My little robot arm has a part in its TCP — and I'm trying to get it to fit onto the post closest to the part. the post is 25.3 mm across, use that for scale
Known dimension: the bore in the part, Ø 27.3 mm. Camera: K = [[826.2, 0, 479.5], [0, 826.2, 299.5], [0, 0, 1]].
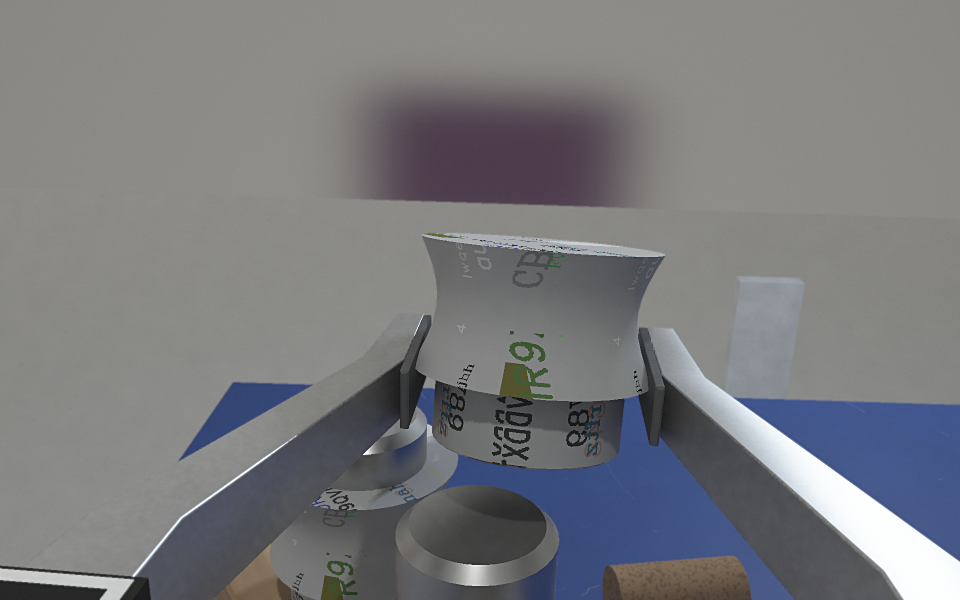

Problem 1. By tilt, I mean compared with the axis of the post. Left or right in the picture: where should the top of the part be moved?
Left

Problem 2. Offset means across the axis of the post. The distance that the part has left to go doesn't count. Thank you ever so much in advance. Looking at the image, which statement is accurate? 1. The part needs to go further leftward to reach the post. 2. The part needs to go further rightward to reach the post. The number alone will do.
1

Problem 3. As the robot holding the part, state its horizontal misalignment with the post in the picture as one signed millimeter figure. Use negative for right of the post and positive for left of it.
-6.8 mm

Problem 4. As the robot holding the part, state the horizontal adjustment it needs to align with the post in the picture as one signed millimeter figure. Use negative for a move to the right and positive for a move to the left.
+6.8 mm

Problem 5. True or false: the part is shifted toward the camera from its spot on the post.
False

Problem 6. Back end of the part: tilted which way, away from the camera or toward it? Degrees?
Away from the camera, 11.6°
